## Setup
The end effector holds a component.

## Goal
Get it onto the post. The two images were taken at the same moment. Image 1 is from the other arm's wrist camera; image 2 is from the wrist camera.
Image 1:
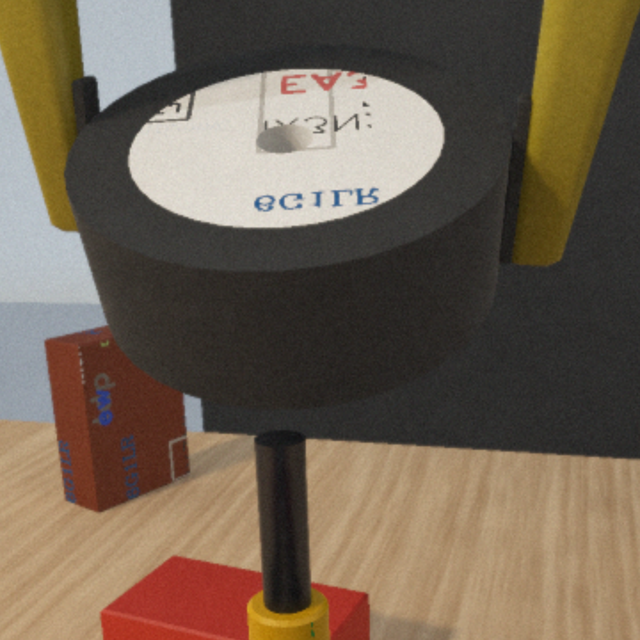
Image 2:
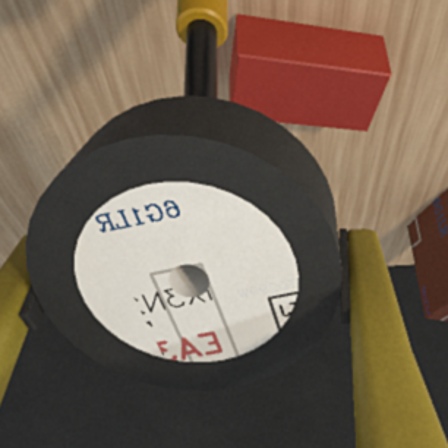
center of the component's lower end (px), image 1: (298, 276)
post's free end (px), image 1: (279, 438)
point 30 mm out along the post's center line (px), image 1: (268, 201)
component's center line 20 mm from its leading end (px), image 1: (285, 140)
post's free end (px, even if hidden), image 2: (200, 111)
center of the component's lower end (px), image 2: (206, 223)
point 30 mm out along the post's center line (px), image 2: (197, 237)
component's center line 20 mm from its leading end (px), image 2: (189, 280)
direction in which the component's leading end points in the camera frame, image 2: [-0.06, -0.53, 0.85]
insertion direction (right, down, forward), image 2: [-0.11, -0.86, 0.50]
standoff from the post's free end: 19.1 mm
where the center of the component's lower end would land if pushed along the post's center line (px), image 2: (207, 150)
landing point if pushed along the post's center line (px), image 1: (304, 410)
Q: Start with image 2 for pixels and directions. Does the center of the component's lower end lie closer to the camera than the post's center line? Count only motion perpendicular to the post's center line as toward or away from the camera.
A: no
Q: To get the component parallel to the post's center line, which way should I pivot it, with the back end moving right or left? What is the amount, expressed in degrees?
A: right, 8 degrees
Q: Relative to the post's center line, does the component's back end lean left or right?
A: left
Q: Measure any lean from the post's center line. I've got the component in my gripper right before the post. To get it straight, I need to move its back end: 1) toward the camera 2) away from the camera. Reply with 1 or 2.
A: 2
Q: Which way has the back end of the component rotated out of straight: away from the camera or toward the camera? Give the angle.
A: Toward the camera, 27°
